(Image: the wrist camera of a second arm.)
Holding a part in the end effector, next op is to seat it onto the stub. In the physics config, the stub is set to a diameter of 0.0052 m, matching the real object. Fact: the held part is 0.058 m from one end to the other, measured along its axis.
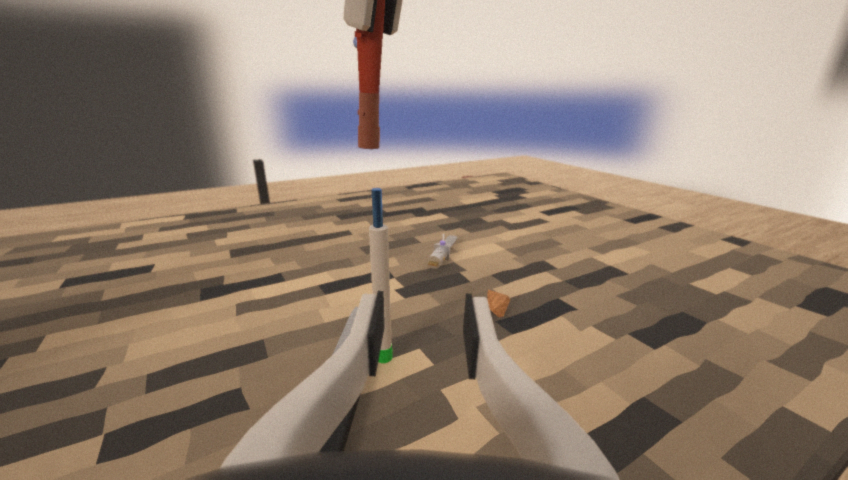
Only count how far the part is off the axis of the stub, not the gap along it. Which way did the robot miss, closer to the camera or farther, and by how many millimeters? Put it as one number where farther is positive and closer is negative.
-7.7 mm

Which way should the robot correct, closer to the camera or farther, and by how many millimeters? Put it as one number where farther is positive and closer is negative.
+7.7 mm

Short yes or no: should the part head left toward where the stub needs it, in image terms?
No

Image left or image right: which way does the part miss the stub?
Image left

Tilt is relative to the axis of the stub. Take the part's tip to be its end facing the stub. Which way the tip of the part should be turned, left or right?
It should be turned to the right.
